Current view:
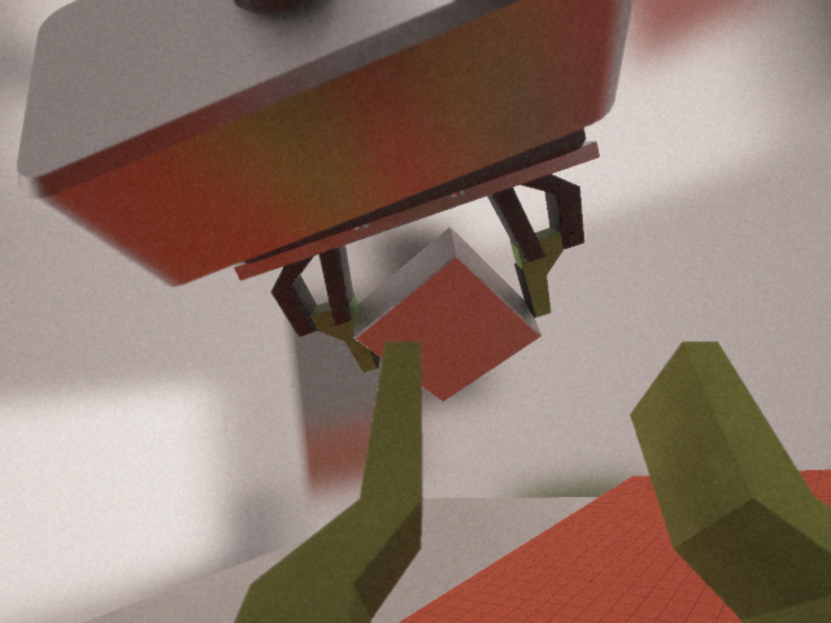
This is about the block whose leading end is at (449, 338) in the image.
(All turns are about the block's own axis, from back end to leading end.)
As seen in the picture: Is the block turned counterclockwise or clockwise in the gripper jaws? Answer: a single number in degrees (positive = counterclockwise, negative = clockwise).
26

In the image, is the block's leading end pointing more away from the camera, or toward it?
toward
